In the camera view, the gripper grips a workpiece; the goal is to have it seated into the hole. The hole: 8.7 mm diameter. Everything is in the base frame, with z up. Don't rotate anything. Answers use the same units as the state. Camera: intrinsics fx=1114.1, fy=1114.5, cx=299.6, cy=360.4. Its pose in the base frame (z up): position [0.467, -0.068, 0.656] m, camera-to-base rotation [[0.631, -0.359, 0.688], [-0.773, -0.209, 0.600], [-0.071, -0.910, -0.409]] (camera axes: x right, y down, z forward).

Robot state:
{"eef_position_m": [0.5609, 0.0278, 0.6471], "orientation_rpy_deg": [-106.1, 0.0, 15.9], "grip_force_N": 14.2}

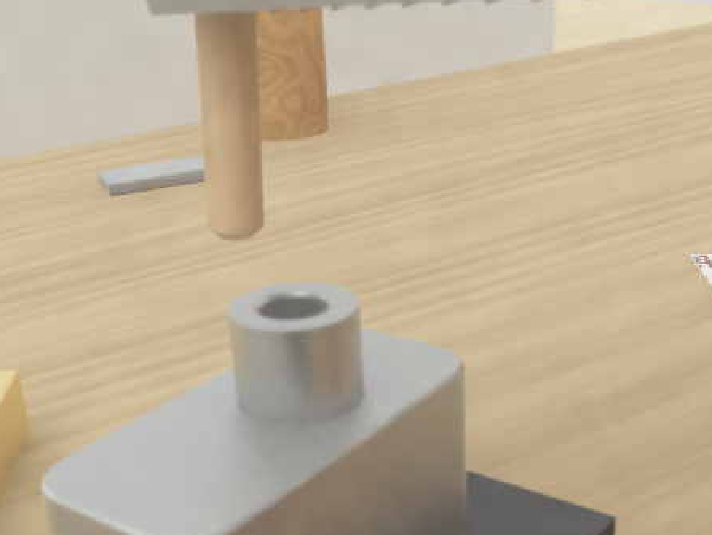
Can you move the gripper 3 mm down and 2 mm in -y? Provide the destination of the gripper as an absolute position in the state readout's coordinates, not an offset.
[0.5609, 0.0258, 0.6441]

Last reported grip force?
14.2 N

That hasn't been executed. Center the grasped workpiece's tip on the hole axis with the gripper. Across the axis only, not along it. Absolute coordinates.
[0.5625, 0.0209, 0.6471]
